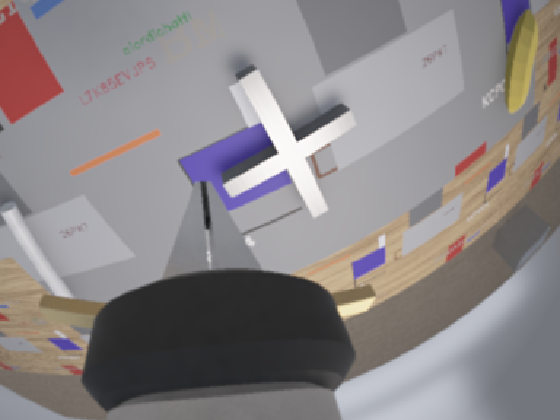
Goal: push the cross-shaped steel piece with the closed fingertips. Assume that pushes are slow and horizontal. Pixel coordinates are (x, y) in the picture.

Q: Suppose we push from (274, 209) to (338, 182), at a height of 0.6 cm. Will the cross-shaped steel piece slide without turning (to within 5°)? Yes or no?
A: No
